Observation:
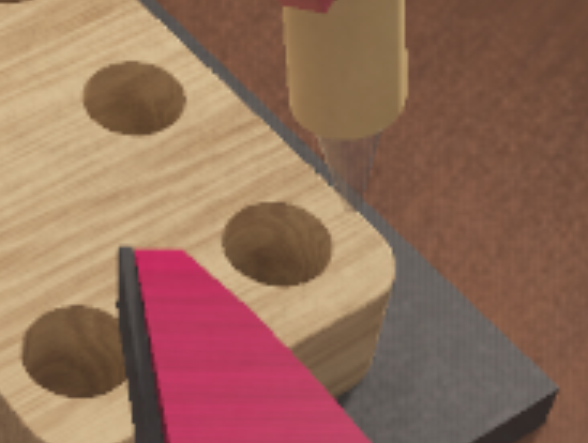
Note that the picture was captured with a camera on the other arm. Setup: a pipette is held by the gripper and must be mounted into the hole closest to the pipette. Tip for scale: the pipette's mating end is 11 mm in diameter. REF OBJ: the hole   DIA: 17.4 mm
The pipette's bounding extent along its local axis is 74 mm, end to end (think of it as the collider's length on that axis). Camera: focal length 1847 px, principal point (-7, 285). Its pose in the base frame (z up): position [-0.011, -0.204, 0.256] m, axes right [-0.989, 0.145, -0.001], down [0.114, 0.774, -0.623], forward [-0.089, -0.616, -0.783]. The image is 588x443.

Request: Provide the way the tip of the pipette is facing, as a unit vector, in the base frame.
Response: [-0.17, 0.03, -0.98]
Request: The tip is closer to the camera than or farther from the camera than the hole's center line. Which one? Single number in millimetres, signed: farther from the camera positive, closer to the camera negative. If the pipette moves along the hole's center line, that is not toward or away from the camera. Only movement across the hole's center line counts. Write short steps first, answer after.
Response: Tip at (351, 207), hole at (277, 243)
Gap along the axis ≈ 20.1 mm
Pushed straight in, it lands at (331, 293)
Its miss has a component of 38.2 px closer to the camera
Scale that way ≈ 4.95 px/mm
Offset = 38.2 / 4.95 = 7.7 mm
Answer: -7.7
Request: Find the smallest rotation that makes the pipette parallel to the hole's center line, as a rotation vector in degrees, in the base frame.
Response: [-2, -10, 0]
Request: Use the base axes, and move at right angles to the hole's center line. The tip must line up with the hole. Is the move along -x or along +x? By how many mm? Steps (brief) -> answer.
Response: Move right ≈ -9.7 mm, along [-0.92, 0.39, 0.00]
Move farther from the camera ≈ 7.7 mm, along [-0.39, -0.92, 0.00]
x: -9.7 × -0.92 + 7.7 × -0.39 = 5.9 mm
Answer: +x, 5.9 mm
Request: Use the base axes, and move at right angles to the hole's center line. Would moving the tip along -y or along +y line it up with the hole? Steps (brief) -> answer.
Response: Move right ≈ -9.7 mm, along [-0.92, 0.39, 0.00]
Move farther from the camera ≈ 7.7 mm, along [-0.39, -0.92, 0.00]
y: -9.7 × 0.39 + 7.7 × -0.92 = -10.9 mm
Answer: -y
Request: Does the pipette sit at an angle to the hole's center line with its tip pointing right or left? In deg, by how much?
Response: right, 10 deg
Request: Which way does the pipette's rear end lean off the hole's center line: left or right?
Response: left
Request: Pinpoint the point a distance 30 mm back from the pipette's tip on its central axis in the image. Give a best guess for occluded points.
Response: (345, 59)
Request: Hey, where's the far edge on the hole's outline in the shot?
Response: (286, 203)
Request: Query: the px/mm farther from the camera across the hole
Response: 4.9
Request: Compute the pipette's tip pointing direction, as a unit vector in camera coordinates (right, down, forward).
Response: [0.17, 0.62, 0.76]
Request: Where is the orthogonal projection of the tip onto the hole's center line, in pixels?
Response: (293, 156)
